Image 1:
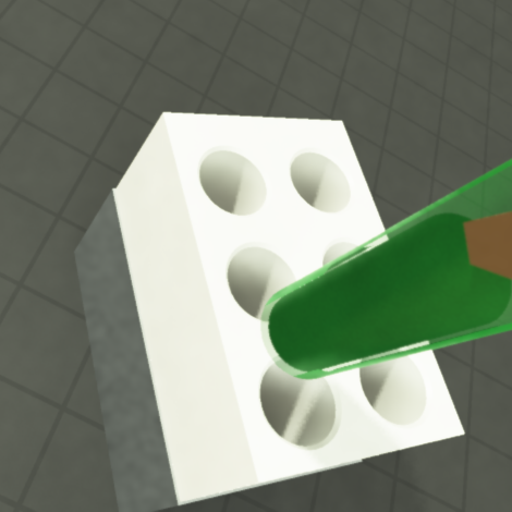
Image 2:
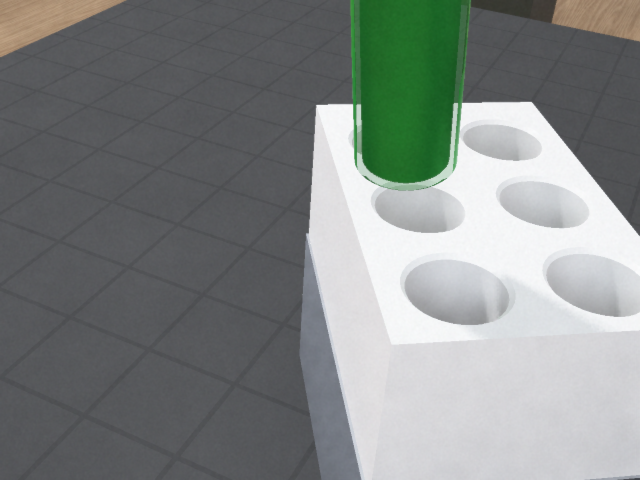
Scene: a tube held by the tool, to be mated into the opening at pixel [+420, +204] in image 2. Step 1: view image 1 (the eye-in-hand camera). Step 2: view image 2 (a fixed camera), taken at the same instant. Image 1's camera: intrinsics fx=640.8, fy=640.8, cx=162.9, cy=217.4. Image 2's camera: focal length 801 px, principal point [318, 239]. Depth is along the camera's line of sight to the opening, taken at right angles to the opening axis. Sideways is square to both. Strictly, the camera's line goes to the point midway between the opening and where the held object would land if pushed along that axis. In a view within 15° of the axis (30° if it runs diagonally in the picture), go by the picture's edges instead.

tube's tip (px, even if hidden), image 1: [302, 332]
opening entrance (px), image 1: [265, 281]
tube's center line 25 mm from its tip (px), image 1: [347, 314]
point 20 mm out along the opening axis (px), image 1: [294, 259]
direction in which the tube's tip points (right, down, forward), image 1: [-0.27, 0.35, 0.90]
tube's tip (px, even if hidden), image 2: [405, 161]
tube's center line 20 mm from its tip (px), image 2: [407, 97]
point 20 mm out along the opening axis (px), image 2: [428, 150]
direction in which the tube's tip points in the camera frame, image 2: [0.05, 0.73, 0.68]
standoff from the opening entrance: 33 mm
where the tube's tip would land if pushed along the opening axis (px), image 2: [392, 257]
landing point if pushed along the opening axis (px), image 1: [249, 362]

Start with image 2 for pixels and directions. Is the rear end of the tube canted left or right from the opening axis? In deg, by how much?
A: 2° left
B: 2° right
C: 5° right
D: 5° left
D

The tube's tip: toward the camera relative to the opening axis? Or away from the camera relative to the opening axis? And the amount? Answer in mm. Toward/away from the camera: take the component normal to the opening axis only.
31 mm toward

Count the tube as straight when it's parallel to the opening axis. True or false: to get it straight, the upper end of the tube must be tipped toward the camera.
False

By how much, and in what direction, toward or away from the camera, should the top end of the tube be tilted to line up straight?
8° away from the camera

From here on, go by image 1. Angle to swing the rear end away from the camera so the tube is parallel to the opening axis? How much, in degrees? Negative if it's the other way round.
9

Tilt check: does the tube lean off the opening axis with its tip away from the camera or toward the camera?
away
